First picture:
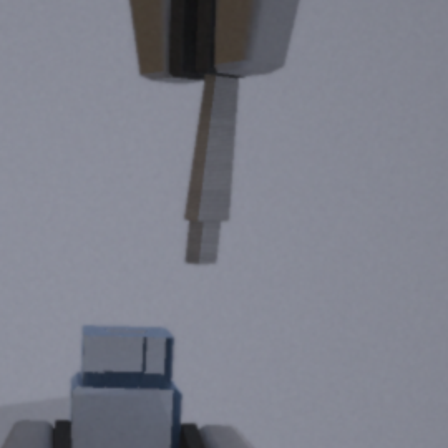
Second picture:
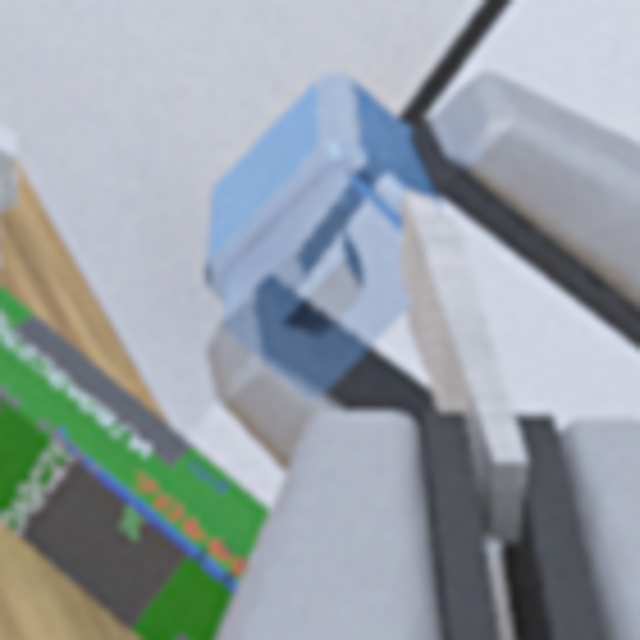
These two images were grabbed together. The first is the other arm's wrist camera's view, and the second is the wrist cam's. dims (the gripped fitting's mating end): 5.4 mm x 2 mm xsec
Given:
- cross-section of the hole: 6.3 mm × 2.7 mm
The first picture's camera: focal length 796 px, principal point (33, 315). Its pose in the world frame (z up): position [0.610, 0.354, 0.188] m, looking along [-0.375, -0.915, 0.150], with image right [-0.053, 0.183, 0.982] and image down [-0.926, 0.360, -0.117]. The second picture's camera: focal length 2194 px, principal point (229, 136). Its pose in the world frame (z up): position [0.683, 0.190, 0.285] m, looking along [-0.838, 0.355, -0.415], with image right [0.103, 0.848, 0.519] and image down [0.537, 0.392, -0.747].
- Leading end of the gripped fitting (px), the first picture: (202, 263)
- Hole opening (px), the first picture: (126, 331)
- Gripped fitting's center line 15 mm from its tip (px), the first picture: (213, 157)
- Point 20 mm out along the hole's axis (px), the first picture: (132, 189)
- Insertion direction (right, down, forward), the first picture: [-0.02, 0.99, 0.15]
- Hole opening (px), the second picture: (327, 304)
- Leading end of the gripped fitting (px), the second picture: (417, 228)
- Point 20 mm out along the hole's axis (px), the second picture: (333, 445)
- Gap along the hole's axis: 9.8 mm
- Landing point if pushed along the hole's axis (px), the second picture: (409, 171)
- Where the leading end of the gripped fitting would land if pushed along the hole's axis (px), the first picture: (198, 330)

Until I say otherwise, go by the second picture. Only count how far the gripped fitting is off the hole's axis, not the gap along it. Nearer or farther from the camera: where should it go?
farther

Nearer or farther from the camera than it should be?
nearer

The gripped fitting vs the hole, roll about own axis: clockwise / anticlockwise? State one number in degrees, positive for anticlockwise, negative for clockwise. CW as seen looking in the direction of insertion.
41

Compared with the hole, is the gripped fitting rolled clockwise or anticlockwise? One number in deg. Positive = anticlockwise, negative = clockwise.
41

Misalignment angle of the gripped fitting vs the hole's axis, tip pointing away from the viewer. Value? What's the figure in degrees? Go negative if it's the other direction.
-1

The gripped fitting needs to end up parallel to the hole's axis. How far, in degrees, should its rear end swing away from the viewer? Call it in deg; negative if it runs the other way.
-1

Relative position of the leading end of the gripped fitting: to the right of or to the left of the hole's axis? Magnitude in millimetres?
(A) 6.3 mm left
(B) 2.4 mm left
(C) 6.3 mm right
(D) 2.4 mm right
C

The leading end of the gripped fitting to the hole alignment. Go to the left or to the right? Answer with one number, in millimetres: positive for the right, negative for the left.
-6.3

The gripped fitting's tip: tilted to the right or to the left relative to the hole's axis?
Left

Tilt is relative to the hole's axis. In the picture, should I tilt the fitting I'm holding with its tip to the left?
No
